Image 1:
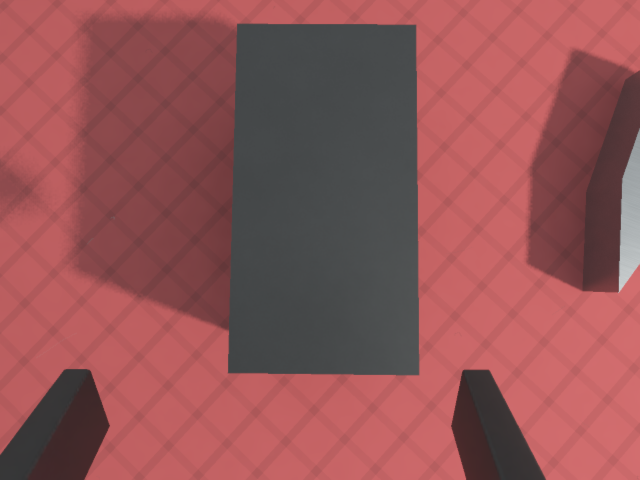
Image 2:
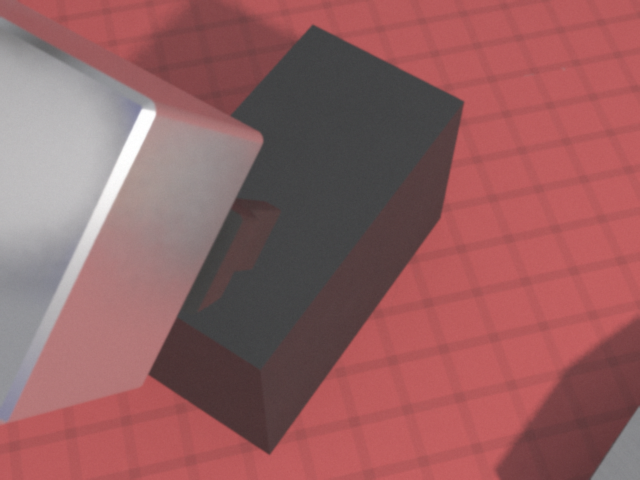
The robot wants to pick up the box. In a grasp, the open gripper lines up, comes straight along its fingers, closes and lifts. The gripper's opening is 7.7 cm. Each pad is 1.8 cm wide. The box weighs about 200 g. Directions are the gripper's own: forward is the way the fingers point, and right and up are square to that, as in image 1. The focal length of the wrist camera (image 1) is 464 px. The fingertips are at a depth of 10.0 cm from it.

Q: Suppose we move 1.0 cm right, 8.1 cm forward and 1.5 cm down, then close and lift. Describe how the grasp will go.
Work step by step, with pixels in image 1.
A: Open fingertips: [223, 260] and [424, 259]
Their height above the table: 7.9 cm
Way in: clear.
The fingers overlap it by 1.3 cm from their tips.
Width at the pads: 6.9 cm
Once gripped, the pads press on it head-on.
Weight: about 200 g
Center of mass: [324, 210]
The pads can hold that.
Answer: It's held firmly, and lifts cleanly.

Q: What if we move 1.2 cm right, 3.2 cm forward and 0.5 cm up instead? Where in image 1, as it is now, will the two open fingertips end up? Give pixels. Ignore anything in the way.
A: [187, 292] and [472, 291]

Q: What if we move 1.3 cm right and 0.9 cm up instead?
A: [151, 369] and [523, 370]

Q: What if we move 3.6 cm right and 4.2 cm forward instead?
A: [282, 286] and [543, 286]

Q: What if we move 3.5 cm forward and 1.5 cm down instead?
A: [161, 341] and [420, 341]

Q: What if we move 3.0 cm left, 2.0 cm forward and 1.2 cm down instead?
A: [30, 370] and [317, 370]

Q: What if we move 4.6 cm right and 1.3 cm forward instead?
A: [315, 357] and [638, 357]

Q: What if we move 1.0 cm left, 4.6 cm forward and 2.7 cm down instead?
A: [147, 347] and [379, 347]
